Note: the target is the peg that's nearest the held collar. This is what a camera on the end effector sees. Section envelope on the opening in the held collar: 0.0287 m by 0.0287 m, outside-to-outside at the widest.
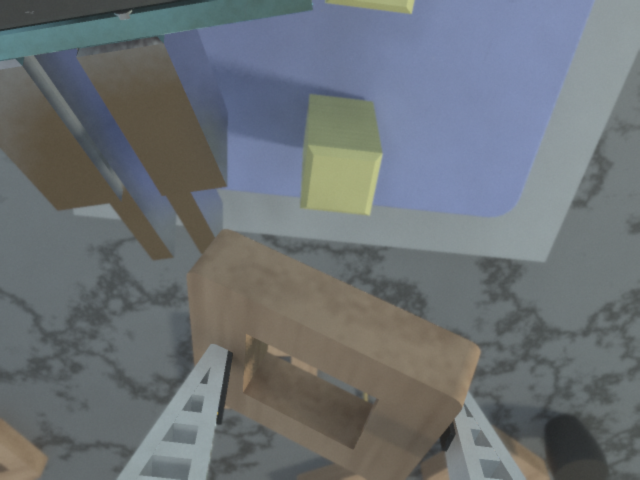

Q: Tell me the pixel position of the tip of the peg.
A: (340, 185)

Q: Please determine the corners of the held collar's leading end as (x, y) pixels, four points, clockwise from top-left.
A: (220, 223), (485, 346), (410, 448), (221, 352)

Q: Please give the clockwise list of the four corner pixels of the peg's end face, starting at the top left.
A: (313, 154), (375, 161), (364, 213), (306, 207)

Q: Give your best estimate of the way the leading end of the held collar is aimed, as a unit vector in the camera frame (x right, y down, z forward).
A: [0.42, -0.68, 0.60]

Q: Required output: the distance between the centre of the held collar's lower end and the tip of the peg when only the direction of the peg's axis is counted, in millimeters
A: 61

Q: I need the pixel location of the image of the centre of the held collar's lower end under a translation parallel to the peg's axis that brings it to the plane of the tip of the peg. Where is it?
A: (325, 204)

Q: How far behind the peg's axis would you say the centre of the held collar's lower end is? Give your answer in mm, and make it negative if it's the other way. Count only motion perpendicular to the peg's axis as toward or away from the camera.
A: 7

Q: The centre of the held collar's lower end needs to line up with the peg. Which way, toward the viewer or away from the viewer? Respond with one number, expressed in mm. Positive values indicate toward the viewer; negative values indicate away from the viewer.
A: 7

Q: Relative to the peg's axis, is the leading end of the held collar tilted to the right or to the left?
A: Right

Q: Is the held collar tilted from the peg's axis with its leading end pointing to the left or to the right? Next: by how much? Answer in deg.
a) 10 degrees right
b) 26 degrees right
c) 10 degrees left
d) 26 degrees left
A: b

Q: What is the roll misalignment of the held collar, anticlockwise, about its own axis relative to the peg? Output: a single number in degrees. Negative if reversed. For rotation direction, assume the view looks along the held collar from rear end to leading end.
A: -4

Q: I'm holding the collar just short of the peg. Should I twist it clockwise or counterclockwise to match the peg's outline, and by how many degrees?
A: Counterclockwise, 4 degrees.

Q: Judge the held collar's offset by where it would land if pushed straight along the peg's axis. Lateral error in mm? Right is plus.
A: -5 mm

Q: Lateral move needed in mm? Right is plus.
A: 5 mm

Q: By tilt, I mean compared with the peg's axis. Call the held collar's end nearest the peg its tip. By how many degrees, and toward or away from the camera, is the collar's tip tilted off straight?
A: 12 degrees, toward the camera.

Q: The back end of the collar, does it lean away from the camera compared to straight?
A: Yes
